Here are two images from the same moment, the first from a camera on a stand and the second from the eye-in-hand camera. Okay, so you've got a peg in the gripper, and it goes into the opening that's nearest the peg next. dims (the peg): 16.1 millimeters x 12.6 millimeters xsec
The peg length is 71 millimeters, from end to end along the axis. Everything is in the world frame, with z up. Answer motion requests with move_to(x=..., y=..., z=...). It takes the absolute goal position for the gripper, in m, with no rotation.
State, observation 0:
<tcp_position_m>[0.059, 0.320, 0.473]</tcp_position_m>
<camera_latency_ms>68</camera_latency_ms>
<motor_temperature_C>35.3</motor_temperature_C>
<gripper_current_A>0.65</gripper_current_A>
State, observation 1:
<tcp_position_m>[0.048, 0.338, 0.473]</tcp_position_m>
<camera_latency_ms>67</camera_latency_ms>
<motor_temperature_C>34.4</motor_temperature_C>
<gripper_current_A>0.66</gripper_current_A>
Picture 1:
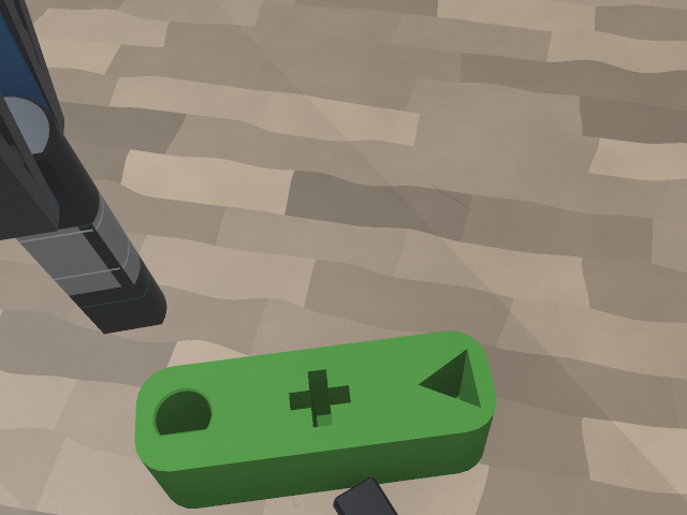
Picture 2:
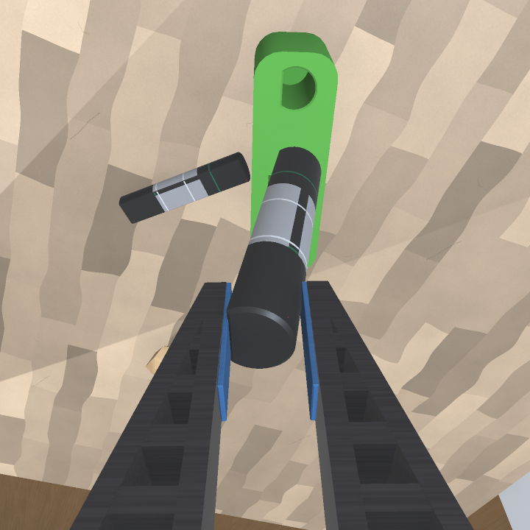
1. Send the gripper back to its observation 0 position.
move_to(x=0.059, y=0.320, z=0.473)

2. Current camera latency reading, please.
67 ms
